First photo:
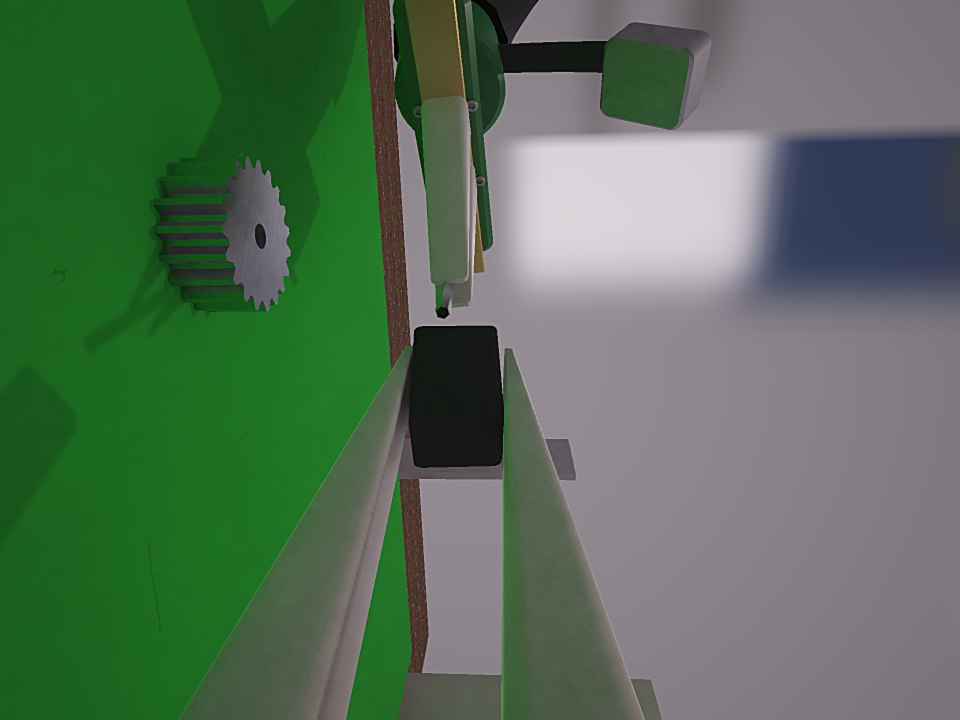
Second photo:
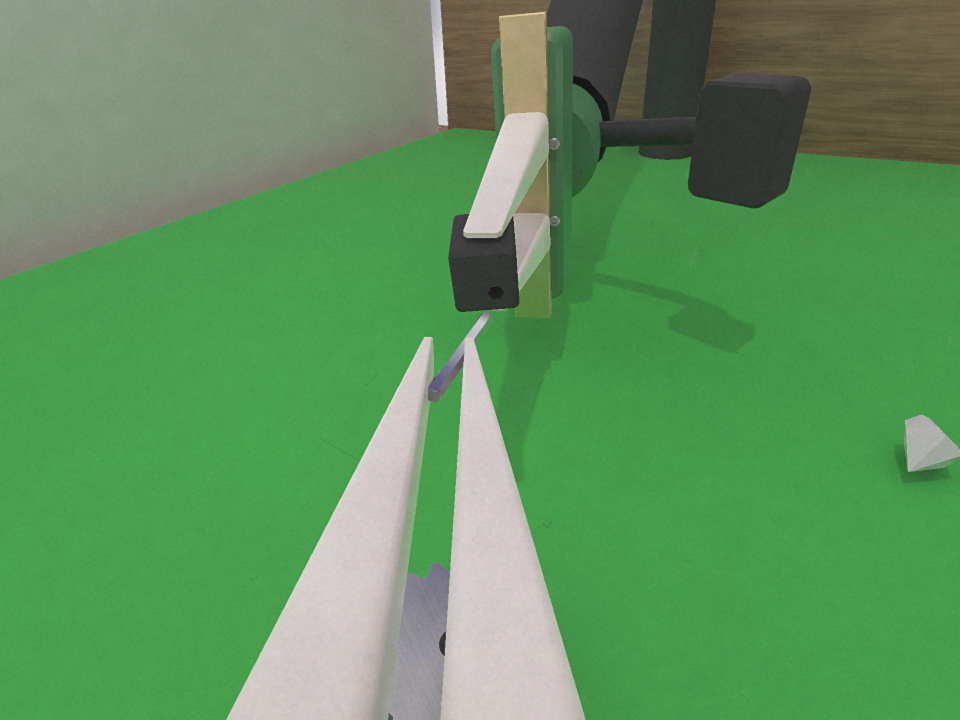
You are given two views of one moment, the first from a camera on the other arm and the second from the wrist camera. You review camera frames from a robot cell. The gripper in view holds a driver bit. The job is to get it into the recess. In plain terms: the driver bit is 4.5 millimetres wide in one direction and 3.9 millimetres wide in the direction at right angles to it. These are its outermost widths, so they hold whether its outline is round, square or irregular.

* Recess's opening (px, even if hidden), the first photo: [441, 342]
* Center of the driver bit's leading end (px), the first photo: [442, 312]
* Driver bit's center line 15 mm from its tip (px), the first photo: [446, 293]
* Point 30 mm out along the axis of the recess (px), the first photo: [441, 270]
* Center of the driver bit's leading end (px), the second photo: [487, 318]
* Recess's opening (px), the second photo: [496, 293]
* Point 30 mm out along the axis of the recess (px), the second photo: [496, 350]
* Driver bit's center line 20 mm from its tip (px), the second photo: [460, 355]
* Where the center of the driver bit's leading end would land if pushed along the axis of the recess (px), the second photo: [487, 293]
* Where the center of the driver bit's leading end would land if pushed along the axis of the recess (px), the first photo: [442, 349]
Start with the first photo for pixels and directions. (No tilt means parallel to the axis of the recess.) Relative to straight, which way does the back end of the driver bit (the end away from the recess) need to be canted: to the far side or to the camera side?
Camera side
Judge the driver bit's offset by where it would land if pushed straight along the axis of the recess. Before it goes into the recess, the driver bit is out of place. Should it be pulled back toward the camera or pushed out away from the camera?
Pulled back
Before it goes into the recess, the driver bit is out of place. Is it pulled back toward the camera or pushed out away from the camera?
Pushed out
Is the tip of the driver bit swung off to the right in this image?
No.
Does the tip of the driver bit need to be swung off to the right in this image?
Yes.
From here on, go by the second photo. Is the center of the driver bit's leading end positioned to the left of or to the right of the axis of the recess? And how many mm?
2.7 mm left
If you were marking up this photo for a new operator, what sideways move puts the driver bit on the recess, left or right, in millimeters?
Right, 2.7 mm
